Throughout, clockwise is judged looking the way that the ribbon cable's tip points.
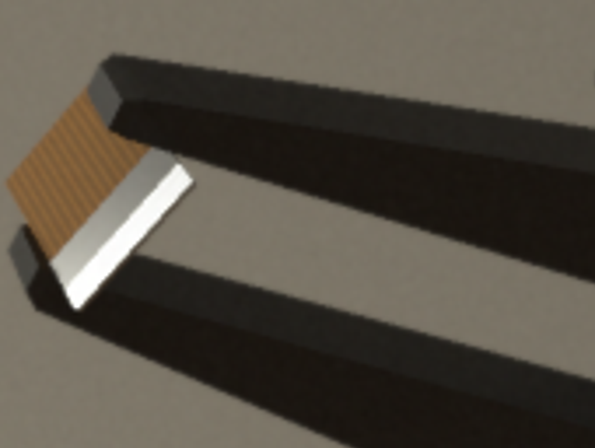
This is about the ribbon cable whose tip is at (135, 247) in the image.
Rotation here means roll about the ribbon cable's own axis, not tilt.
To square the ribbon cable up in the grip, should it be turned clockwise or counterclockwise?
clockwise
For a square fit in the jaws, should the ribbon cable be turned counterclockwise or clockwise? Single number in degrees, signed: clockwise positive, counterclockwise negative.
16.4
